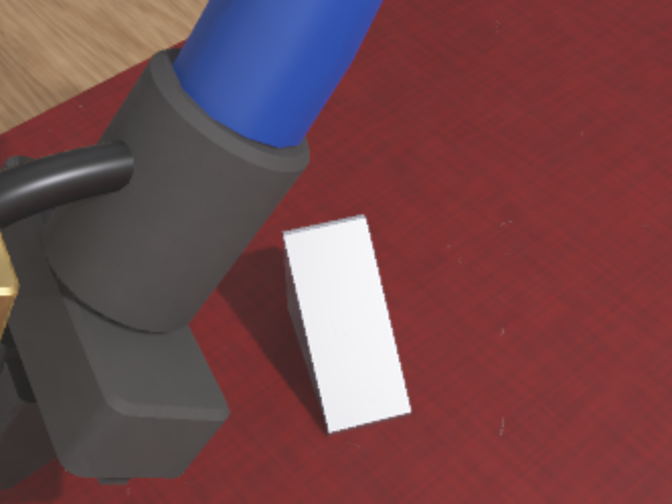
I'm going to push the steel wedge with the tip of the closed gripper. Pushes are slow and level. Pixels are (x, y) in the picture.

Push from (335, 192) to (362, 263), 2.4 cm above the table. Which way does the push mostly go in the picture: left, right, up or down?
down

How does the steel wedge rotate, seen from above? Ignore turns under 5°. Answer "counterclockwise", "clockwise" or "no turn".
clockwise
